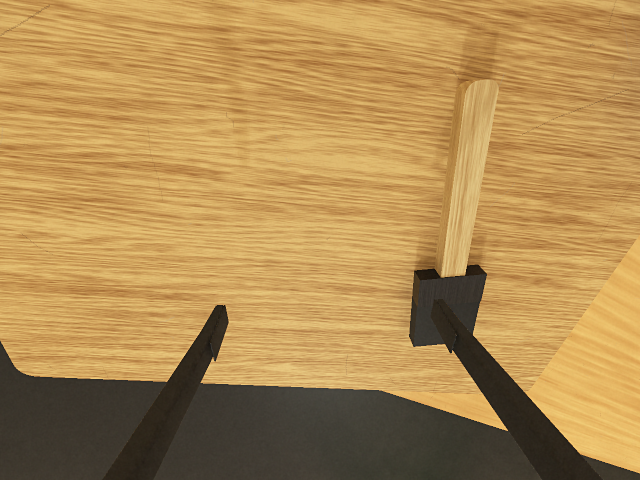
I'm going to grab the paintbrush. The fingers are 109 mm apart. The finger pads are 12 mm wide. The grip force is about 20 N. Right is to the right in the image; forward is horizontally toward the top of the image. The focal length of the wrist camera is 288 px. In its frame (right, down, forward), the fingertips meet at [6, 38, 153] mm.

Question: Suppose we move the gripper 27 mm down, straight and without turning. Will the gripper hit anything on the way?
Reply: No.
